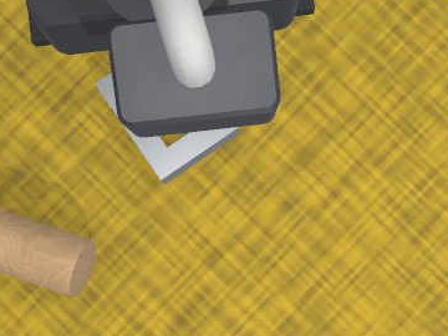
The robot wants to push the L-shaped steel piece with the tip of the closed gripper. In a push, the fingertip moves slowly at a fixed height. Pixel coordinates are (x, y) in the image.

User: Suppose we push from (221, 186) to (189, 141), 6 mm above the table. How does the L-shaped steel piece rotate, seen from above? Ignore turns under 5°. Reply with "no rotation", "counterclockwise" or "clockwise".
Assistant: counterclockwise
